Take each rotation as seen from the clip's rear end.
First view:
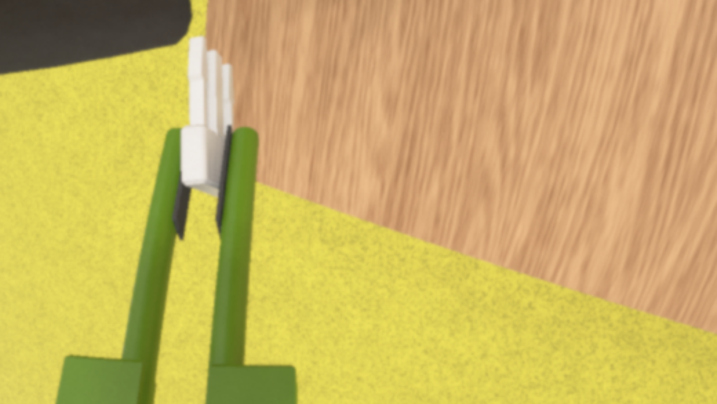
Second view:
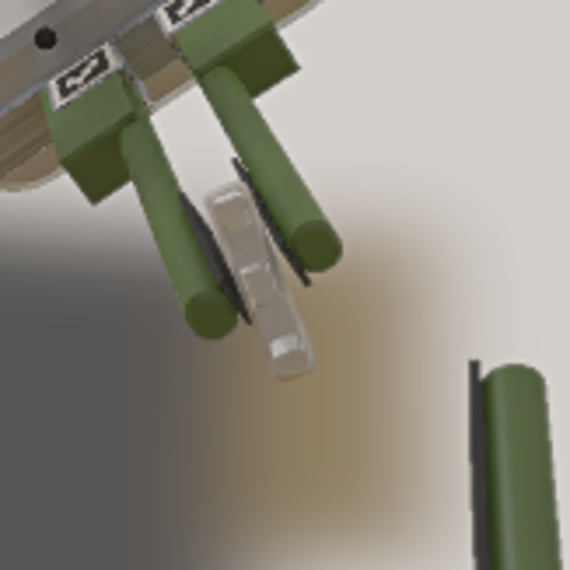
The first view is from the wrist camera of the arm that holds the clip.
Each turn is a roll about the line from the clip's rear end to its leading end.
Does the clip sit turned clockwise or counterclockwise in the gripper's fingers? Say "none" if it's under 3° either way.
counterclockwise
